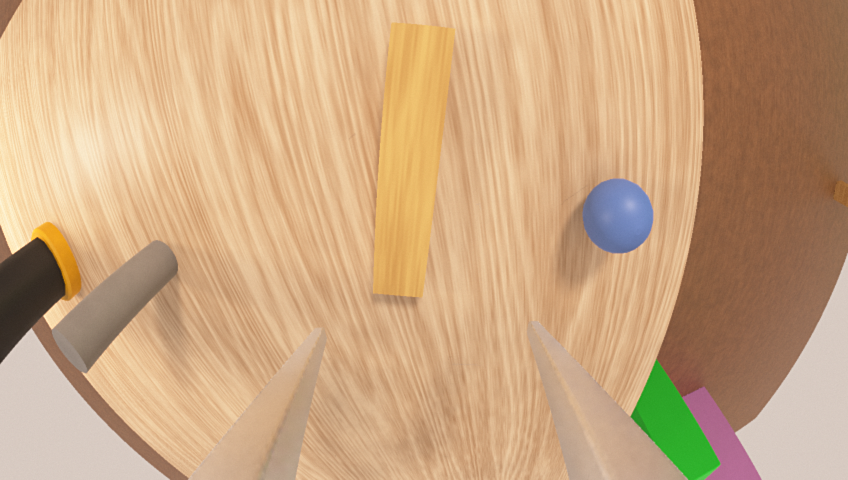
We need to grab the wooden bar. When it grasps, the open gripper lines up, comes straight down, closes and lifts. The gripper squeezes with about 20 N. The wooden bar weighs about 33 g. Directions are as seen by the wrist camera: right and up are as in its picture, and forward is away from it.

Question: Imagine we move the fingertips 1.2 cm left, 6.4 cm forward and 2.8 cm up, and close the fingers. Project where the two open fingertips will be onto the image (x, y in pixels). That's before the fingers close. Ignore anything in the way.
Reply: (336, 255) and (474, 251)

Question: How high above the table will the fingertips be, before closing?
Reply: 0.6 cm

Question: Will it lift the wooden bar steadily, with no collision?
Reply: Yes

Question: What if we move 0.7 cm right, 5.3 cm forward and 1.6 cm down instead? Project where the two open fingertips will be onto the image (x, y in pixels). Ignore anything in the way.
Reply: (367, 333) and (509, 328)

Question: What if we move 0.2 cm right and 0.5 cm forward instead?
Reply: (333, 329) and (527, 323)

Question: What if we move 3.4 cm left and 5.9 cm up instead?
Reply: (248, 187) and (441, 175)
